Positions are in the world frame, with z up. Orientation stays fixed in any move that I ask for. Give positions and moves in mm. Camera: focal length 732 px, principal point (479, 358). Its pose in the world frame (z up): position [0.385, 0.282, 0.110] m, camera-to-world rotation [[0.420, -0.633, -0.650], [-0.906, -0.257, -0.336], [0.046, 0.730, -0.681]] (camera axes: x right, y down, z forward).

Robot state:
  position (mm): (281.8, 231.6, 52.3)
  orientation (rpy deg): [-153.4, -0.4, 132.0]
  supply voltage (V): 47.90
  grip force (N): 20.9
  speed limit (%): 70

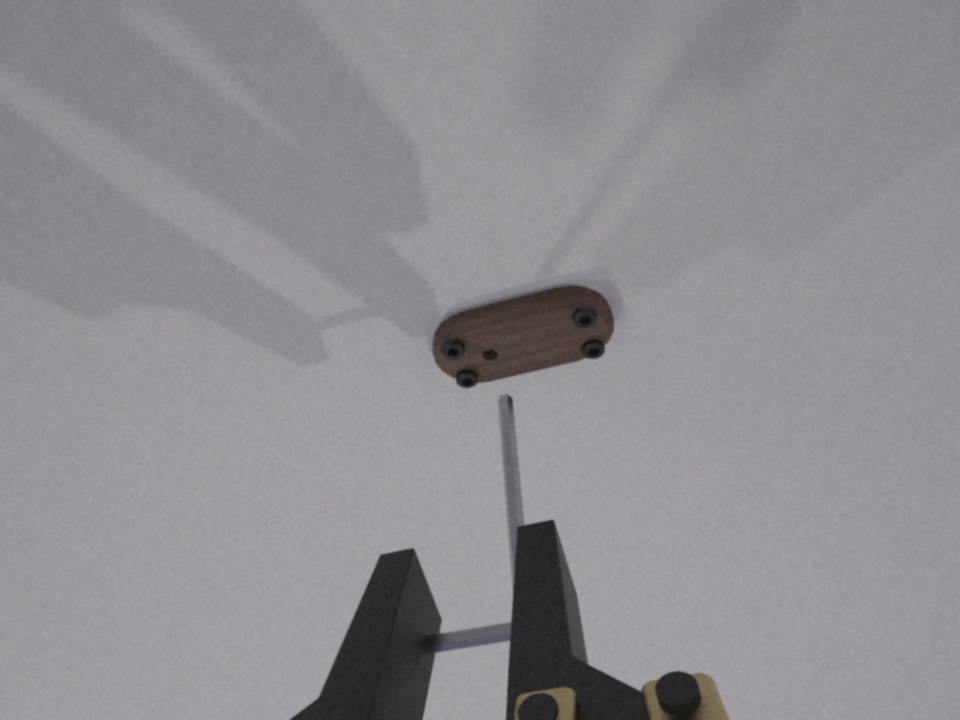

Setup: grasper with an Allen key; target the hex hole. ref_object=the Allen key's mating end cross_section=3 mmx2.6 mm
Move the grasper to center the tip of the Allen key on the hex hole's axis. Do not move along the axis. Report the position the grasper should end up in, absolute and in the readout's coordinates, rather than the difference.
(280.8, 233.7, 52.3)
